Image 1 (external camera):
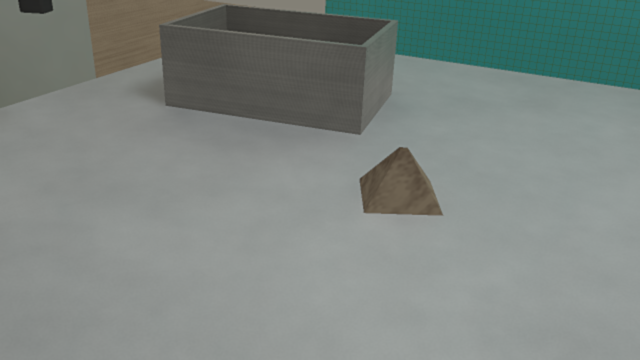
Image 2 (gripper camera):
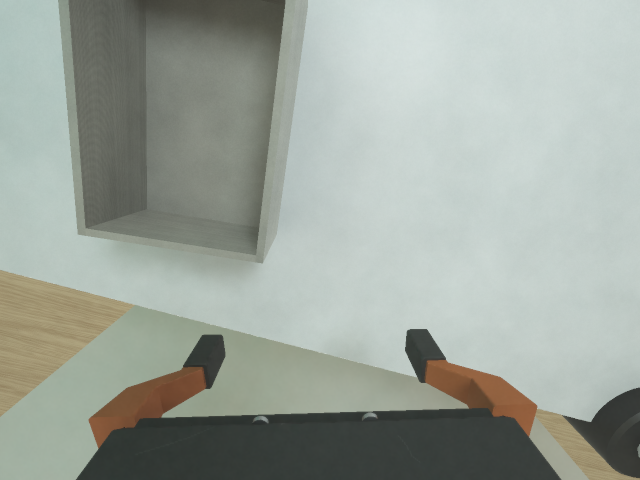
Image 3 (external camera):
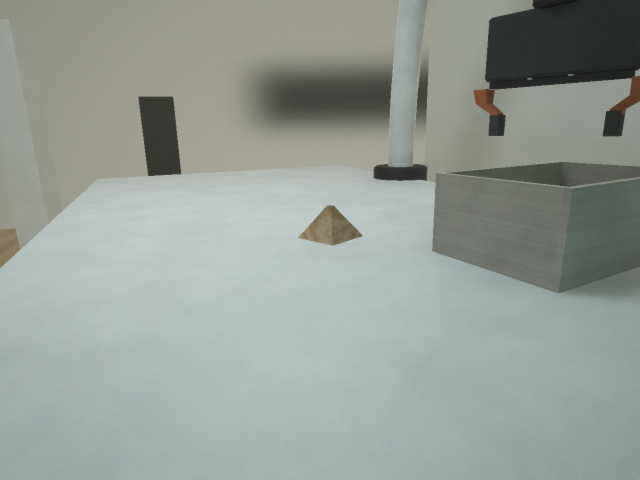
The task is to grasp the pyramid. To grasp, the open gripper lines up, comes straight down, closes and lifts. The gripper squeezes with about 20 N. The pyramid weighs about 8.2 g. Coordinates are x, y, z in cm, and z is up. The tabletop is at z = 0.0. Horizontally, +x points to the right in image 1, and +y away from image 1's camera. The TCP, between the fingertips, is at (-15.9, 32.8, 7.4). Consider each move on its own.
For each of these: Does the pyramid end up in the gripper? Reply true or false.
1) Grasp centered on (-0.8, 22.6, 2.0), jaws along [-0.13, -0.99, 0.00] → false
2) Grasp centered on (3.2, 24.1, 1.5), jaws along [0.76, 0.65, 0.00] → false
